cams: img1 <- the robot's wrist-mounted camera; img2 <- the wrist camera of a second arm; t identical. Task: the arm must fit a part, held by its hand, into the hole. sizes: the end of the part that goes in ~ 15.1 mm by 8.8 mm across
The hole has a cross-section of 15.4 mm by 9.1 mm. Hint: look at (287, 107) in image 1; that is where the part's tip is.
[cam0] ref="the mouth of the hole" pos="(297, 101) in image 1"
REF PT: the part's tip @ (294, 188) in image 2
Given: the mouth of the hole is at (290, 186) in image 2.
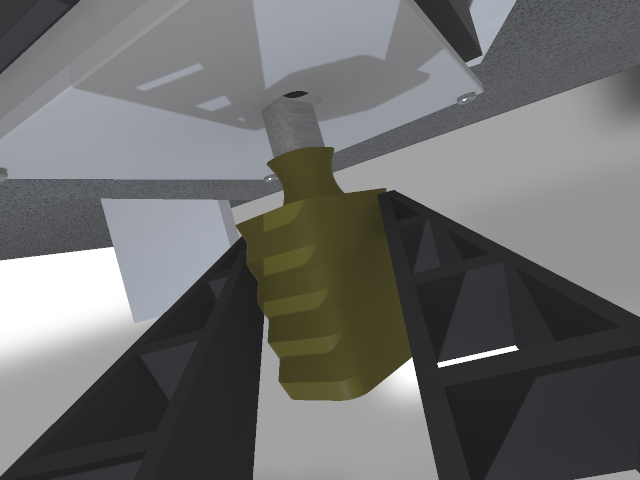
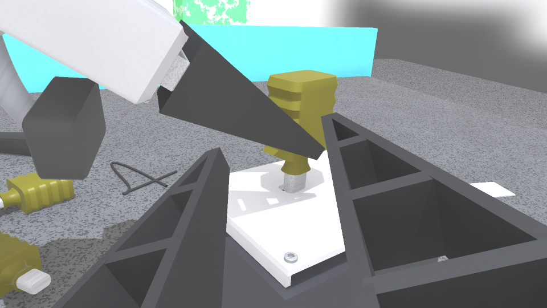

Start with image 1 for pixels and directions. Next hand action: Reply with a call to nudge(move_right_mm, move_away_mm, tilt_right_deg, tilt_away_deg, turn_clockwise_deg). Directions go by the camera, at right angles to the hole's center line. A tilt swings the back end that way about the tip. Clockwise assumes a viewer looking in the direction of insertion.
nudge(3.0, -1.9, 0, 0, 10)
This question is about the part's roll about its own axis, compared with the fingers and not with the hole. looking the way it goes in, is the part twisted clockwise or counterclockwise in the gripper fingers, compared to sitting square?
counterclockwise
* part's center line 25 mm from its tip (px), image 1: (313, 200)
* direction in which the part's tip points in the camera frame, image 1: [-0.27, -0.96, 0.03]
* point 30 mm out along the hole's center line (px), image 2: (294, 141)
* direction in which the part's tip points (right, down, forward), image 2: [-0.06, 0.93, 0.37]
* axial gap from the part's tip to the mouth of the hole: 0.1 mm
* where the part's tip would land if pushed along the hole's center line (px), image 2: (294, 188)
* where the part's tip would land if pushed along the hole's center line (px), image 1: (287, 107)
